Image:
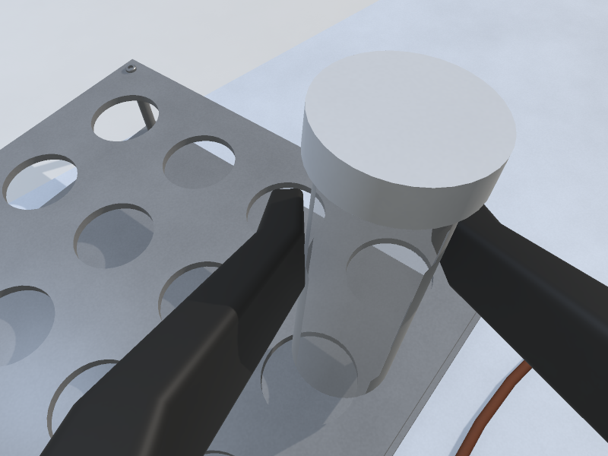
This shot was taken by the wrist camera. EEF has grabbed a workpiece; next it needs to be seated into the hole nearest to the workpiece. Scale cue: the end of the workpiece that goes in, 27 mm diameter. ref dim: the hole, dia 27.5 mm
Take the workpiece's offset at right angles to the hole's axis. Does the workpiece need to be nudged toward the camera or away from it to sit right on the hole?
Toward it
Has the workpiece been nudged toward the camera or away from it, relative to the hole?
Away from it
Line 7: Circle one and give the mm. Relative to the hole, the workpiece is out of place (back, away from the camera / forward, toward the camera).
Back, away from the camera, 4 mm
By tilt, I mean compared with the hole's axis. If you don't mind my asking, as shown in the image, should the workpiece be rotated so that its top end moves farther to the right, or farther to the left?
Its top end should move 6° farther to the left.
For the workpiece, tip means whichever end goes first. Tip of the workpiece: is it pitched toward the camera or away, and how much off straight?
Toward, 3°
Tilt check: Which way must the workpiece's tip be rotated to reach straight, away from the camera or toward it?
The tip must be rotated 3° away from the camera.
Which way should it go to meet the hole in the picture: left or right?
Left
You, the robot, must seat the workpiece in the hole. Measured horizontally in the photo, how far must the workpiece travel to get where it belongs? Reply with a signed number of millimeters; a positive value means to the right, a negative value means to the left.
-9 mm
